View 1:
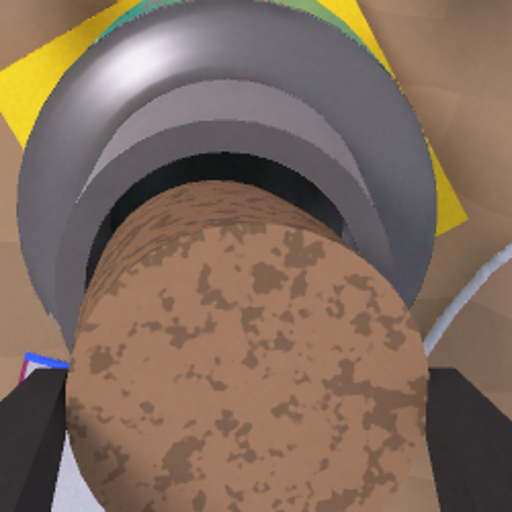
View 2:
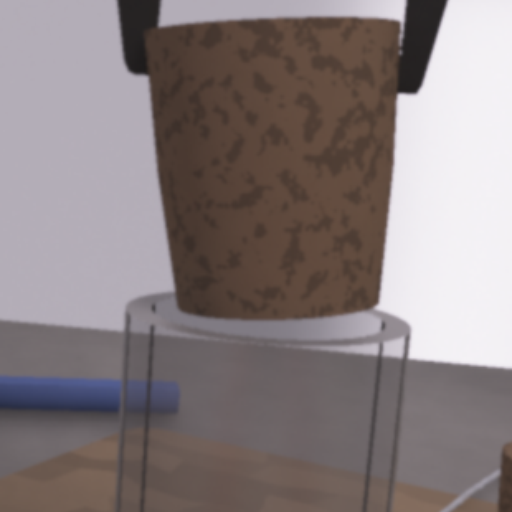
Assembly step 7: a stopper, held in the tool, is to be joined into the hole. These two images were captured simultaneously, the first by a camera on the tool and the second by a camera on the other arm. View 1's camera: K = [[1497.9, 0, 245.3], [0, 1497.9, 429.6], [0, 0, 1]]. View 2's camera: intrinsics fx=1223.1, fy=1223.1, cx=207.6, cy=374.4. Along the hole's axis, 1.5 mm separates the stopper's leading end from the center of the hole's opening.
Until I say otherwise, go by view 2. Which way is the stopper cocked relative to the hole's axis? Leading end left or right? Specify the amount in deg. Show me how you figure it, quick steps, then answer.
Leading end at (278, 303)
30 mm back along its center line: (272, 60)
If it were straight, that would be at (297, 60)
The difference has a component of 25.1 px left
At about 8.22 px/mm, that's 25.1 / 8.22 = 3.1 mm
Its rear end leans asin(3.1 / 30) = 6° that way, so its leading end points right
So: right, 6°
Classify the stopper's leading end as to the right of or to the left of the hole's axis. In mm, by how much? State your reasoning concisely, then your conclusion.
Leading end at (278, 303), hole at (268, 315)
Gap along the axis ≈ 1.5 mm
Pushed straight in, it lands at (277, 315)
Its miss has a component of 8.9 px right
Scale that way ≈ 7.87 px/mm
Offset = 8.9 / 7.87 = 1.1 mm
So: right, 1.1 mm
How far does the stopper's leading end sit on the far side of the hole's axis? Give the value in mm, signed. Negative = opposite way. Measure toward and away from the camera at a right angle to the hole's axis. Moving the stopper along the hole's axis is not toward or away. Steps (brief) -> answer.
View 2: leading end at (278, 303), hole at (268, 315)
View 1: leading end at (214, 301), hole at (224, 291)
Let g be the gap along the axis, d the offset away from view 2's camera, and s the offset to the right in view 2
s ≈ 1.1 mm
In view 2 it looks 1.5 mm out along the axis: 0.98 g + 0.18 d = 1.5
In view 1 it looks 1.0 mm out along the axis: 0.25 g + 0.95 d + 0.19 s = 1.0
Solving: g = 1.4 mm, d = 0.5 mm
So: +0.5
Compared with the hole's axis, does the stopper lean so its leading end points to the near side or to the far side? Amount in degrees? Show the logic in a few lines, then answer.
If it were straight, the stopper would be seen about 80° from end-on
It's seen about 81° from end-on
Its rear end leans 81 - 80 = 1° to the far side, so its leading end points to the near side
So: near side, 1°
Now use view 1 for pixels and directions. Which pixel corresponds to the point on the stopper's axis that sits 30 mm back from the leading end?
(244, 390)
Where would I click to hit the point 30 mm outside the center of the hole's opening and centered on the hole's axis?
(221, 377)
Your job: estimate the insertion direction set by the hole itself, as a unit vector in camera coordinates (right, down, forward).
[0.00, -0.34, 0.94]
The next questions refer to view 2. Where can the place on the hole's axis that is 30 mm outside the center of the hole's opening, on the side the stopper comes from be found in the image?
(287, 72)
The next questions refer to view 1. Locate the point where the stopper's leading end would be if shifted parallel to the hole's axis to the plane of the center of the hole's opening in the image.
(214, 297)
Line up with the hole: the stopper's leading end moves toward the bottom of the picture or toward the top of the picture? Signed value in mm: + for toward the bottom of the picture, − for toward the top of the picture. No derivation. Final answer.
-0.6
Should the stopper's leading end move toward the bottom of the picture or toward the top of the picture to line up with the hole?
up
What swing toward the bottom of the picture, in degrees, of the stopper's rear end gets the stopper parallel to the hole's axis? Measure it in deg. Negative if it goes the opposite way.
0
